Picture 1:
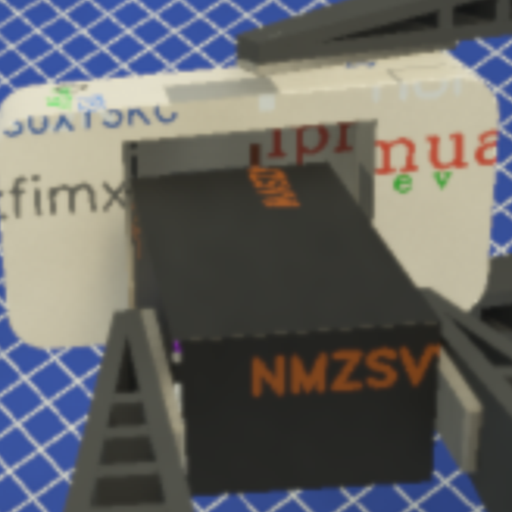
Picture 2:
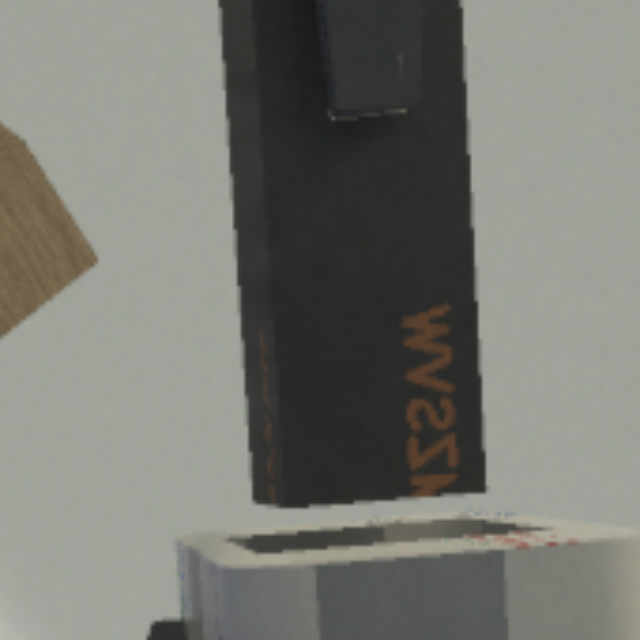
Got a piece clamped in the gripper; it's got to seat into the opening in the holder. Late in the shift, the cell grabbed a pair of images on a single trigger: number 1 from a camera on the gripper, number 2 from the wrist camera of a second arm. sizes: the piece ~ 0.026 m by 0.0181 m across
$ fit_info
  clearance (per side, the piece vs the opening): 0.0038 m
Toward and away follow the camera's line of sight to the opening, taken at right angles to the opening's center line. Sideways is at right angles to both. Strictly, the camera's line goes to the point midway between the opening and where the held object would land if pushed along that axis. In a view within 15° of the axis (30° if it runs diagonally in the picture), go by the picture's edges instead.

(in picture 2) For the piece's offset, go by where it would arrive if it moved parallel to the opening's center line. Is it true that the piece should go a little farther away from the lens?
No
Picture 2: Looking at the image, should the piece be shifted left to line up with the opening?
No
